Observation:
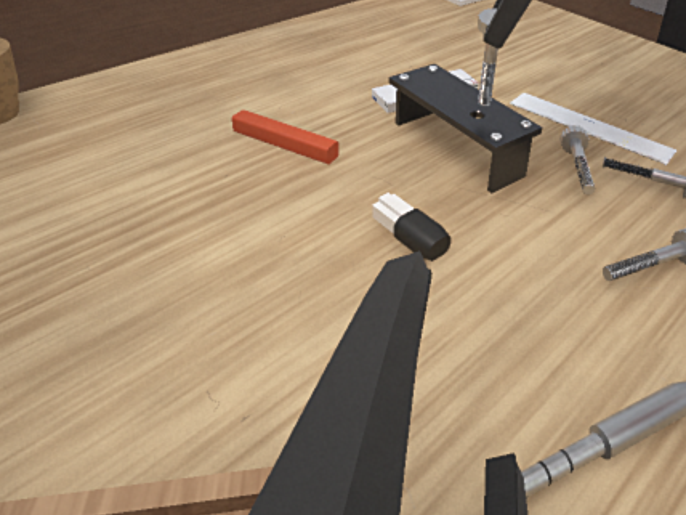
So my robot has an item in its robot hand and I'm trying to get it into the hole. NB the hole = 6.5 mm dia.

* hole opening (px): (477,114)
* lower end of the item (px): (484,102)
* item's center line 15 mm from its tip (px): (487,76)
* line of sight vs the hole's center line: 60 degrees
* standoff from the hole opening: 8.0 mm
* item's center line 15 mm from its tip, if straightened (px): (487,73)
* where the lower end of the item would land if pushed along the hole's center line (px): (482,117)

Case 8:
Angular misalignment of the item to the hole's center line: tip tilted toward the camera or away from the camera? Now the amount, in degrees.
away, 10 degrees

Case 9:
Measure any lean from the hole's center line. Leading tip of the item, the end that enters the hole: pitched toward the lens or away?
Away

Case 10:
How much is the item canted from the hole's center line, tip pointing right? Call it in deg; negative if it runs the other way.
-1

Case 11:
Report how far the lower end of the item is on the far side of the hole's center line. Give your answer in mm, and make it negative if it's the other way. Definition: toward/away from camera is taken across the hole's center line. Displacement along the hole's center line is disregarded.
-2.1
